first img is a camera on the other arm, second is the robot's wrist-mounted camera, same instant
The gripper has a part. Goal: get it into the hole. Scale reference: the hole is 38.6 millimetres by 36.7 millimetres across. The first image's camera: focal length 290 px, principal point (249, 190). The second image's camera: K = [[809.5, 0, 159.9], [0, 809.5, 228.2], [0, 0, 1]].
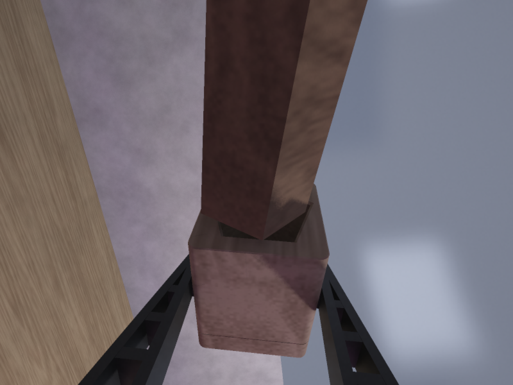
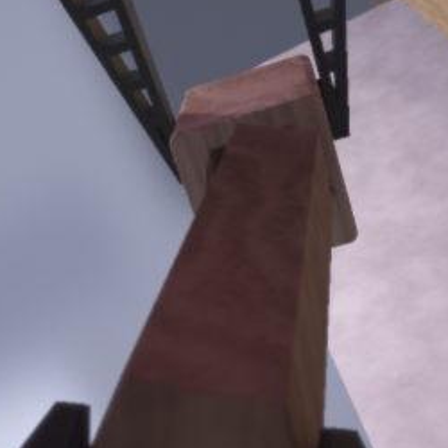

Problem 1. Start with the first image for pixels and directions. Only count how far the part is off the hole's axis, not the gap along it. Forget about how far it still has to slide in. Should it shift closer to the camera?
No
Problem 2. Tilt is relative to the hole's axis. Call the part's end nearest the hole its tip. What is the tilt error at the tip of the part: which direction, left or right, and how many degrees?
Left, 5°
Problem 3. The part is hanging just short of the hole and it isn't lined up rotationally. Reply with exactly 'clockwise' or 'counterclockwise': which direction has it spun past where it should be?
clockwise
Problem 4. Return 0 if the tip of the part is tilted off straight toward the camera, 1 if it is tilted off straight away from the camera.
1
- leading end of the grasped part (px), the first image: (251, 203)
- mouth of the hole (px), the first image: (261, 208)
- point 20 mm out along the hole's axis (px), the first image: (264, 161)
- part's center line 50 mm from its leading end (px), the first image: (274, 52)
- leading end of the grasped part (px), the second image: (272, 178)
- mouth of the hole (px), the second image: (264, 190)
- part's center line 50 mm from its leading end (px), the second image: (254, 248)
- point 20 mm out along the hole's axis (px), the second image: (265, 215)
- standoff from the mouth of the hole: 5 mm
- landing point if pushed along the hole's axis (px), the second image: (271, 172)
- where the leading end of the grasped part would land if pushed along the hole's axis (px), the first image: (251, 215)
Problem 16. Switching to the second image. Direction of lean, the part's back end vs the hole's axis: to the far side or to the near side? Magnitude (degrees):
near side, 1°
